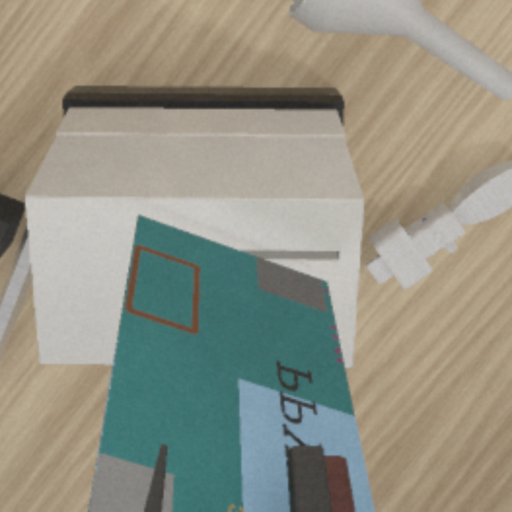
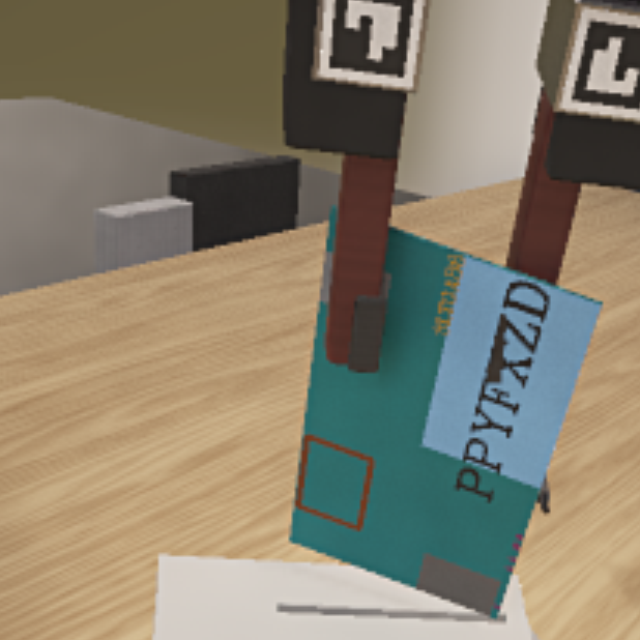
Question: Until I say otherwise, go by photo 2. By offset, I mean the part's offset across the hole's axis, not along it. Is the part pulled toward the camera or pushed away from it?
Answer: pushed
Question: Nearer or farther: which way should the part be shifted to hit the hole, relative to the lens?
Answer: Nearer
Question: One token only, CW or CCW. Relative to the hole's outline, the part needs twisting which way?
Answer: CCW
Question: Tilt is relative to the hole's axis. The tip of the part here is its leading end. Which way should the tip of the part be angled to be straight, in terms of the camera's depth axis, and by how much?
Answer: Toward the camera, 3.8°
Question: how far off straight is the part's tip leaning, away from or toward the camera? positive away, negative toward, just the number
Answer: +3.8°
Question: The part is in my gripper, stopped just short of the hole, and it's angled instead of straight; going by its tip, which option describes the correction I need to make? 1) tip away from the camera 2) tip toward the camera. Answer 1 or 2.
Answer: 2
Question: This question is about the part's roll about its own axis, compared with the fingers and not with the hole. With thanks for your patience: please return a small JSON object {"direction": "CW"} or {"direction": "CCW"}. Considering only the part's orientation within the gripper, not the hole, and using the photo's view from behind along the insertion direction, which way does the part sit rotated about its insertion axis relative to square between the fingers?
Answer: {"direction": "CW"}
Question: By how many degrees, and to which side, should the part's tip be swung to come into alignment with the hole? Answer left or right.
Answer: 2.1 degrees, right
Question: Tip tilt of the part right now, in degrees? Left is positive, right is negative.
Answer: +2.1°
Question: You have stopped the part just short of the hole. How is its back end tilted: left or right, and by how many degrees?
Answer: Right, 2.1°
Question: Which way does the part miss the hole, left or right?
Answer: left
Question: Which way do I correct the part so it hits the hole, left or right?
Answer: right
